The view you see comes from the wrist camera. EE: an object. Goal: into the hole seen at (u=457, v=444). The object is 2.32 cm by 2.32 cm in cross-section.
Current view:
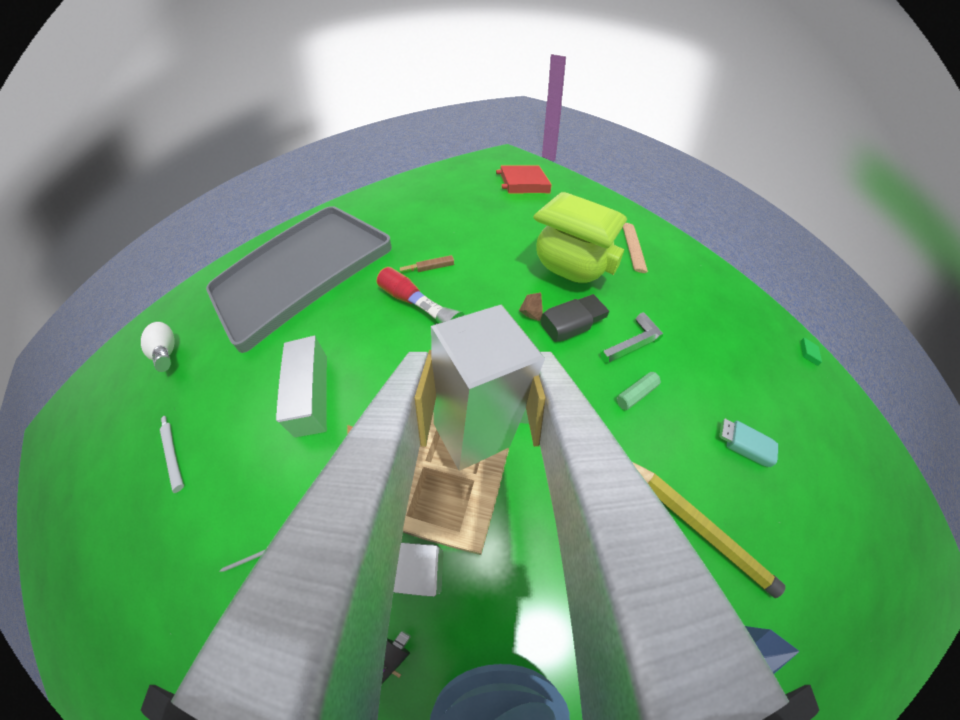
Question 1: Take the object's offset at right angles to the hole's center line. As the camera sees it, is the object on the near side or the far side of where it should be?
the near side
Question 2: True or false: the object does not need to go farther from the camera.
False
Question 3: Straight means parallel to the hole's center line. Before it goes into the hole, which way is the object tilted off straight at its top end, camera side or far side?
Far side
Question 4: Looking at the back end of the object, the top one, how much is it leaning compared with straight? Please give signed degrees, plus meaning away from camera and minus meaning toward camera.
+2.3°
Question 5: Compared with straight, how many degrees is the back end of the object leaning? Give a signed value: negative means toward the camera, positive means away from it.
+2.3°
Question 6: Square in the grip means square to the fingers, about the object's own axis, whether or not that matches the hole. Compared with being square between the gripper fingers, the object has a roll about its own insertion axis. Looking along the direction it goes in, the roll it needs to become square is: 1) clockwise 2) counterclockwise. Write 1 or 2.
1
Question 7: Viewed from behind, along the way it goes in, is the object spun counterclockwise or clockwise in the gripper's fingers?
counterclockwise
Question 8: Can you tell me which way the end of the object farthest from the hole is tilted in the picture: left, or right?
Right
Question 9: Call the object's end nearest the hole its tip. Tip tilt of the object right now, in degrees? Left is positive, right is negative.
+6.0°
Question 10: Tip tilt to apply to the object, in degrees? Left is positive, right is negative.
-6.0°
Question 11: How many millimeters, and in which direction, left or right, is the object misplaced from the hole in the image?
6.4 mm, right
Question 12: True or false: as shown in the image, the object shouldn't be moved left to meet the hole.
False
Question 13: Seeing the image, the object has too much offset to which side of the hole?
The right
